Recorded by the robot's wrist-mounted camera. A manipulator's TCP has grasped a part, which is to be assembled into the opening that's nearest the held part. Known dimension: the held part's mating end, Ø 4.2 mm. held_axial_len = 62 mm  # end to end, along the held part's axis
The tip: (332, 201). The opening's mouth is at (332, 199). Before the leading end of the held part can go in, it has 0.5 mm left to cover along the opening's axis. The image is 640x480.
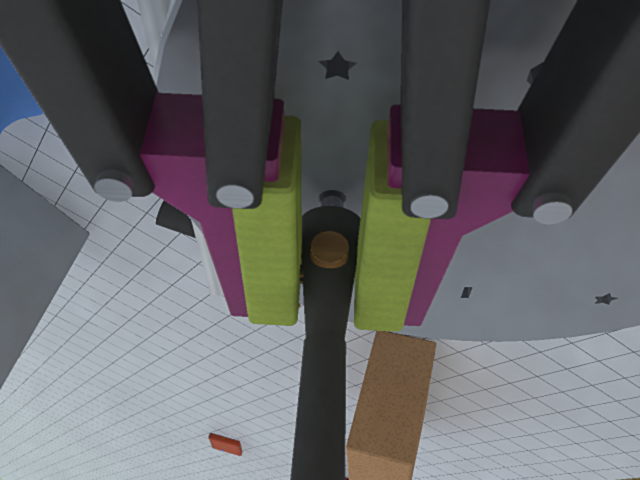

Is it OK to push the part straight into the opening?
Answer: Yes. It's lined up and straight, so push it straight in.
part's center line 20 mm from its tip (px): (327, 297)
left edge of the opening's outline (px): (319, 198)
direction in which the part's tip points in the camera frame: [0.05, -0.82, 0.56]
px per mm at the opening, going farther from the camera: 3.4
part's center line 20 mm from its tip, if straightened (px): (327, 297)
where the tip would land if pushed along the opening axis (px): (332, 199)
